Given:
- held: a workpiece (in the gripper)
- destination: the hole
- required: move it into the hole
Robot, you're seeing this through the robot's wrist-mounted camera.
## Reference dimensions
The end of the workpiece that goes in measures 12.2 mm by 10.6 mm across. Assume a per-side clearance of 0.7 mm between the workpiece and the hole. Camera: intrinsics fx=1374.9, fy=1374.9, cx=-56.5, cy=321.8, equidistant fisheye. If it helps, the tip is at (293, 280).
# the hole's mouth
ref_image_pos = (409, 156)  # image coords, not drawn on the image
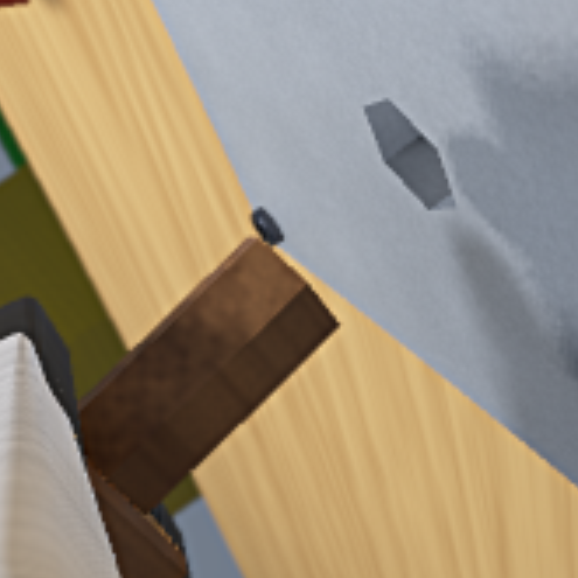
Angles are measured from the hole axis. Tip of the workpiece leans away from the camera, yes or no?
No

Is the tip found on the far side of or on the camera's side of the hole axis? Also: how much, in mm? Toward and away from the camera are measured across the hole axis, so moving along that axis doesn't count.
camera's side, 4.3 mm

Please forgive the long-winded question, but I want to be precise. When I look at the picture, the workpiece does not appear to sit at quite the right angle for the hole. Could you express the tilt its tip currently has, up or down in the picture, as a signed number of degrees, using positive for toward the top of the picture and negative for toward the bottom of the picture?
+9°

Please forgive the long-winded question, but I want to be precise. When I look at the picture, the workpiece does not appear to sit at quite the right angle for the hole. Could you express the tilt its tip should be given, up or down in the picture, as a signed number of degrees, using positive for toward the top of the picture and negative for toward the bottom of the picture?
-9°
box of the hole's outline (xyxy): [365, 99, 455, 210]
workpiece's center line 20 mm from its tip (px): (131, 438)
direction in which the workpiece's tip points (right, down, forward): [0.71, -0.70, -0.07]
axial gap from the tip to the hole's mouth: 17.4 mm
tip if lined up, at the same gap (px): (265, 260)
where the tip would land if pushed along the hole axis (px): (441, 172)
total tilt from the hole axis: 11 degrees
